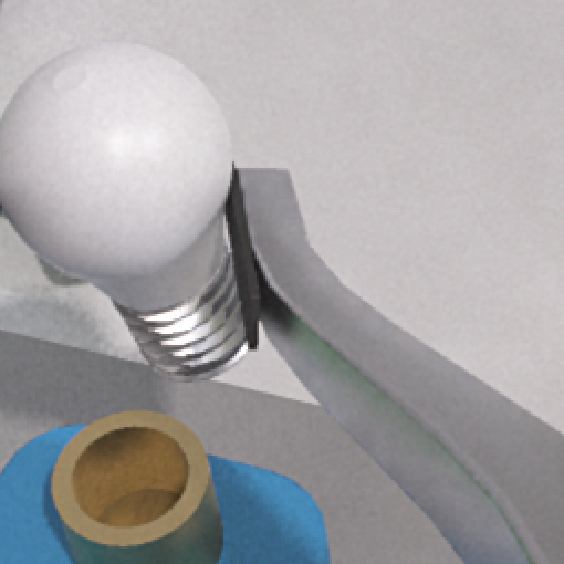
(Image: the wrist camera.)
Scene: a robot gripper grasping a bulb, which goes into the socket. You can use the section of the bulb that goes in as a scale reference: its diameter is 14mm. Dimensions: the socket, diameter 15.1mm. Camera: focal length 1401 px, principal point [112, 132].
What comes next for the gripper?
Tilt the bulb's tail end 10 deg right, pivoting on its lower end. Shift the bulb 12.2 mm left and 3.4 mm away from the camera. Then slide it straight in.
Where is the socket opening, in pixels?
[129, 475]
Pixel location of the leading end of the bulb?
[200, 333]
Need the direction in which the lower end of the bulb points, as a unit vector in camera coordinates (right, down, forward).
[0.34, 0.67, 0.66]
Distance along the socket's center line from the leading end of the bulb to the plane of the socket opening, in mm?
27.0 mm
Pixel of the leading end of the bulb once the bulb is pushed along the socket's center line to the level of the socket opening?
[229, 473]
